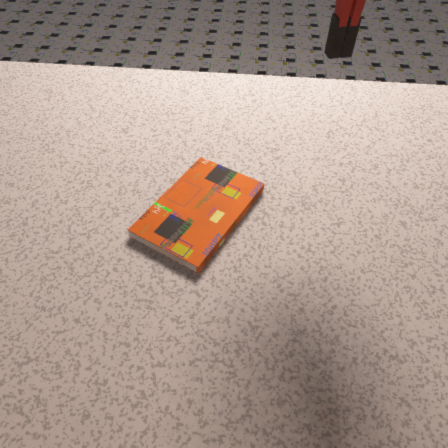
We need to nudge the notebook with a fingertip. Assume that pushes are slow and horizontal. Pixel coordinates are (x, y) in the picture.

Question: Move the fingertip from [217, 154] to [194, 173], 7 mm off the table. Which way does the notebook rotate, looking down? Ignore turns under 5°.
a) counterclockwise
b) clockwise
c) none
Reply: a
